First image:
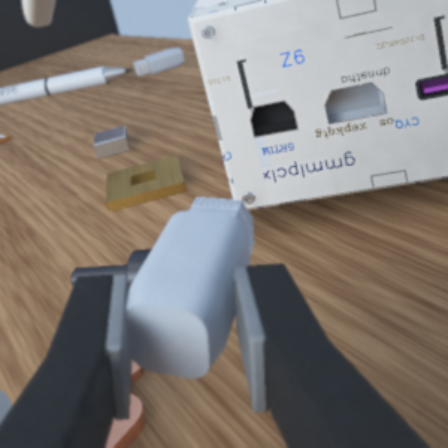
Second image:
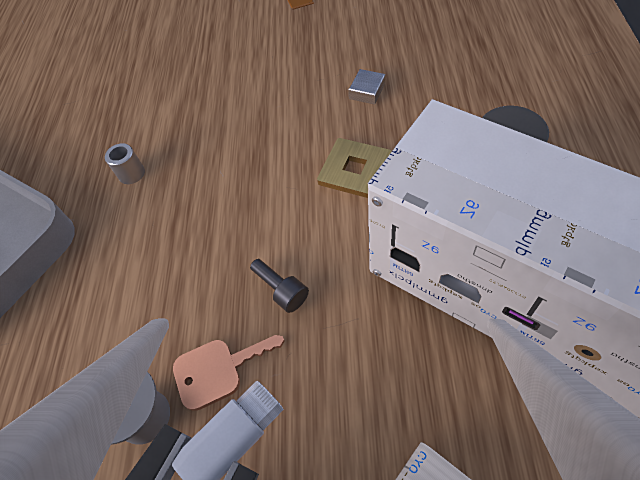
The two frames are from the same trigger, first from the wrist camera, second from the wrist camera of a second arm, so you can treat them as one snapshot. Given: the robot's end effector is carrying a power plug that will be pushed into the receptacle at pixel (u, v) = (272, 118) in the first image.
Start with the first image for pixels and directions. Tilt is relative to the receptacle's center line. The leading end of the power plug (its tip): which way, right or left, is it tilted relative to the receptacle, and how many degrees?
Right, 10.0°

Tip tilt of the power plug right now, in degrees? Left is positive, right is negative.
-10.0°

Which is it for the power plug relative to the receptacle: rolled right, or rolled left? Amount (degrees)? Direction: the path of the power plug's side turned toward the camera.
Right, 10.0°

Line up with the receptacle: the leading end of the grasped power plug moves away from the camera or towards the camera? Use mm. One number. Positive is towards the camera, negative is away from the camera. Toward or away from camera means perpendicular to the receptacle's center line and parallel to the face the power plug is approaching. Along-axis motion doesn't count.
-4.4

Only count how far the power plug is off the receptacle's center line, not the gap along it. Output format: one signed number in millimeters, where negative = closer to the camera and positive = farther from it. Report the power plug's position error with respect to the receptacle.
-4.4
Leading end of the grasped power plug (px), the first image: (220, 219)
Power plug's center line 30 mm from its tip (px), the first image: (181, 307)
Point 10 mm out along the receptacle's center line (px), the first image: (273, 128)
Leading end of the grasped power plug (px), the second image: (270, 394)
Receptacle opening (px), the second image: (405, 258)
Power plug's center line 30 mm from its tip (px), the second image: (206, 458)
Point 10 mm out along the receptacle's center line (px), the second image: (393, 276)
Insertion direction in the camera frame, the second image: [0.56, -0.73, 0.39]
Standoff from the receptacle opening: 78.4 mm
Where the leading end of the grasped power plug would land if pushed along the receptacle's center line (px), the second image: (381, 237)
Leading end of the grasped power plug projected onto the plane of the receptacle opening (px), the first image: (231, 105)

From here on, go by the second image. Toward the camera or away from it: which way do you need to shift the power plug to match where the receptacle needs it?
Away

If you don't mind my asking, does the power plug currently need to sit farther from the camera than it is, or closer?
farther
